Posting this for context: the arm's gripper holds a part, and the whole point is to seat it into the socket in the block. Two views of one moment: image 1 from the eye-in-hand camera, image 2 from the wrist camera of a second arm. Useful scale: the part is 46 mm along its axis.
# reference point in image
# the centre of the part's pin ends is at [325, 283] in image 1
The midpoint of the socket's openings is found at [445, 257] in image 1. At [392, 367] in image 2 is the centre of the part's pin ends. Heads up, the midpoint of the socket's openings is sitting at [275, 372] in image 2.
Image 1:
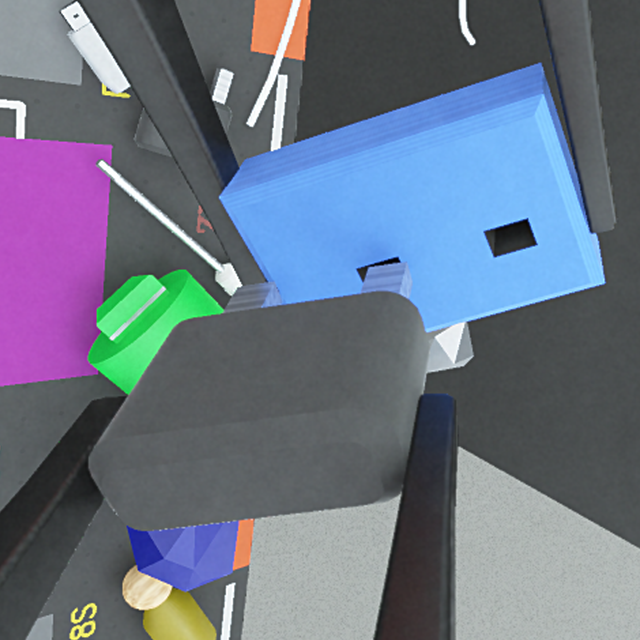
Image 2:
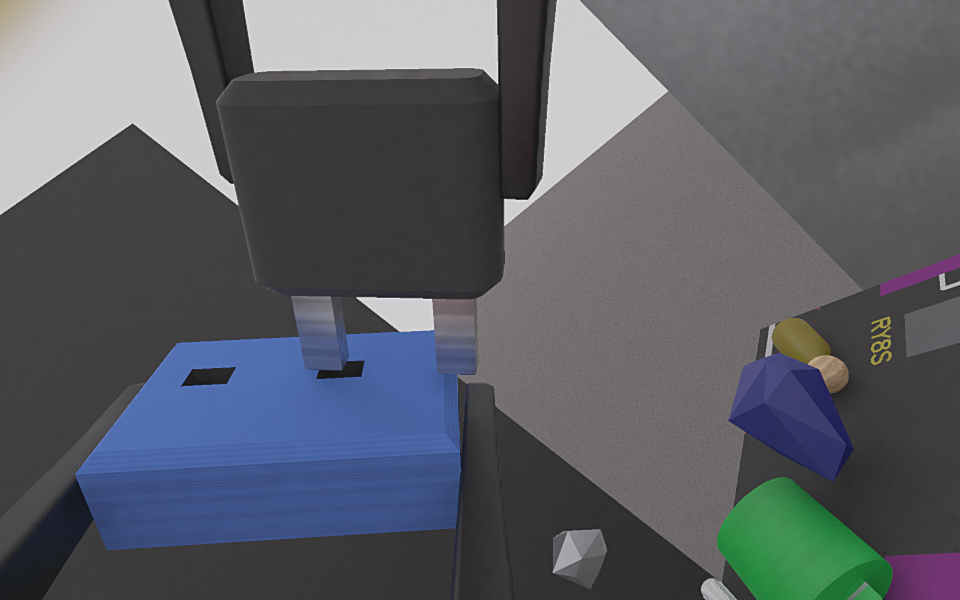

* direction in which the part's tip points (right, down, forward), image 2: [0.02, 0.89, 0.46]
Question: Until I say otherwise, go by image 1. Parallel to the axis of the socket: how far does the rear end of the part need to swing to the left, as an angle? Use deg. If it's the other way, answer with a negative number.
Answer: -1
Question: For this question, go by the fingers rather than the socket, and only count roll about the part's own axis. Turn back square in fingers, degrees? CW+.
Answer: +9°
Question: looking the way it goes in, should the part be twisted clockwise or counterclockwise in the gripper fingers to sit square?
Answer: clockwise
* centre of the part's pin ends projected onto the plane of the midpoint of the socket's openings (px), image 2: [393, 374]
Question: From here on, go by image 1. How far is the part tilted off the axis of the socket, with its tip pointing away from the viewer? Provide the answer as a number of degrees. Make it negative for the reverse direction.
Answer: 1
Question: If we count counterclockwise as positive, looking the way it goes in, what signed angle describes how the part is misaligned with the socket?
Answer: -9°
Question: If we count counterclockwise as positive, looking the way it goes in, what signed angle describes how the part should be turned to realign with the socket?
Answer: 9°
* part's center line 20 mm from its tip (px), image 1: [296, 355]
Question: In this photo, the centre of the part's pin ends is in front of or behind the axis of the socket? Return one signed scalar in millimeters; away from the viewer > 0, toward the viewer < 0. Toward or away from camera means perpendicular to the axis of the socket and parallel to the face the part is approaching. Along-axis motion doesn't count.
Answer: 9.8
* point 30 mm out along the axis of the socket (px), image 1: [428, 373]
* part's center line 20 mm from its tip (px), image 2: [380, 256]
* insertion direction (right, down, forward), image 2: [0.03, 0.90, 0.44]
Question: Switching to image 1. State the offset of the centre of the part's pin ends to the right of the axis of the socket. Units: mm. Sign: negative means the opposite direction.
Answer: -17.5
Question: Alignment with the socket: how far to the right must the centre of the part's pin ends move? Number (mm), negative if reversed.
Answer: 17.5
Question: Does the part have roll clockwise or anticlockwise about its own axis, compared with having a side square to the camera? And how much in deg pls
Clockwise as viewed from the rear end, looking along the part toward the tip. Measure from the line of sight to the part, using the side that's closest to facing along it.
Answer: 35° anticlockwise
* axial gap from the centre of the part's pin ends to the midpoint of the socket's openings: 1.3 mm
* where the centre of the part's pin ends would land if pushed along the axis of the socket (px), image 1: [327, 278]
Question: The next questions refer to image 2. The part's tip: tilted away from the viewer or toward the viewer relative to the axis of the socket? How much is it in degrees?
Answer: 1° away
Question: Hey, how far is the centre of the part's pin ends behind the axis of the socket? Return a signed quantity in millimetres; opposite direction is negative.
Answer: -6.9
